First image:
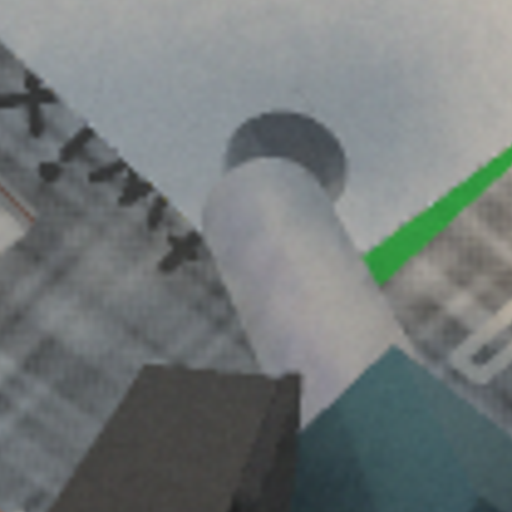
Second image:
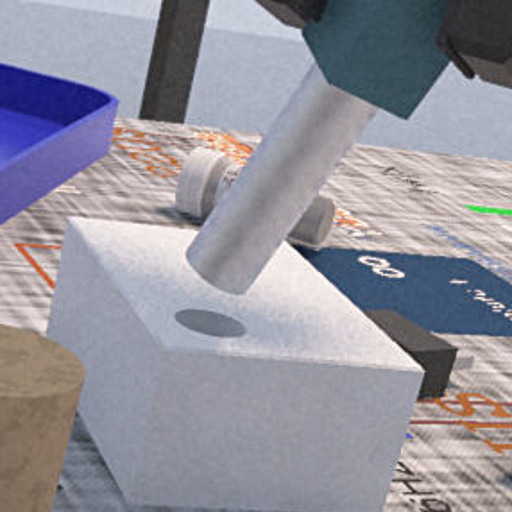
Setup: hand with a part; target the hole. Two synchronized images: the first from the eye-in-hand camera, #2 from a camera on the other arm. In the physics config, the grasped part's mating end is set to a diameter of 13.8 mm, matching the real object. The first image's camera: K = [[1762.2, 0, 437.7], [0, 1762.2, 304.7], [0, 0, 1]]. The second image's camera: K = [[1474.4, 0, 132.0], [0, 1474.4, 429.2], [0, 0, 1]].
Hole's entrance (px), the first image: (285,167)
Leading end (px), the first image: (264,214)
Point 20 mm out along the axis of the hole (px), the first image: (260,256)
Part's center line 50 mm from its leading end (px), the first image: (405,498)
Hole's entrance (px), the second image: (210,323)
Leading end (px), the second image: (217,270)
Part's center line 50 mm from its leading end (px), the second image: (373,47)
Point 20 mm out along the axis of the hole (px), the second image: (234,222)
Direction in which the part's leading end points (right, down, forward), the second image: [-0.50, 0.70, 0.52]
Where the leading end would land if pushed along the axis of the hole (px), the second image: (205,321)
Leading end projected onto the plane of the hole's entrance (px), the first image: (276,170)

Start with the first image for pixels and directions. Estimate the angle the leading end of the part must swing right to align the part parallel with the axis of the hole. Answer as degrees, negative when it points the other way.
21

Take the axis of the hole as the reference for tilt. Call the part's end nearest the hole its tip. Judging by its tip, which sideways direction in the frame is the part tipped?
Left
